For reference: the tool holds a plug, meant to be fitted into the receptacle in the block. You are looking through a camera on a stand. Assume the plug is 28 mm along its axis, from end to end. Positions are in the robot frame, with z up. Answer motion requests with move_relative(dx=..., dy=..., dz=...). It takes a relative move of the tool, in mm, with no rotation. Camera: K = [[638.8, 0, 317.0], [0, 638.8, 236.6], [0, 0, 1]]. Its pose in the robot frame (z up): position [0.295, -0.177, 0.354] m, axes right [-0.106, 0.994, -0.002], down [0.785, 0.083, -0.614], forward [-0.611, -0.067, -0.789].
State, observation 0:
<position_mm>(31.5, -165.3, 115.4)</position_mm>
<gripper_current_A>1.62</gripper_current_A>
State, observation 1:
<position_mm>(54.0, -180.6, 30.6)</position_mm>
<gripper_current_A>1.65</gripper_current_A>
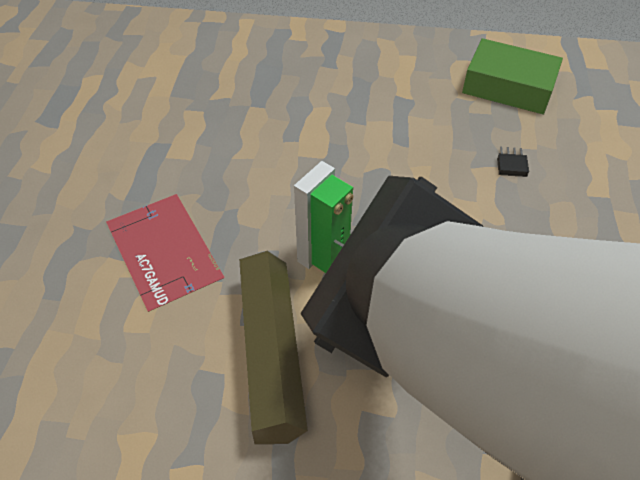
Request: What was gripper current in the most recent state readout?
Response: 1.65 A

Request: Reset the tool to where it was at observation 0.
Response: move_relative(dx=-22.5, dy=15.3, dz=84.8)
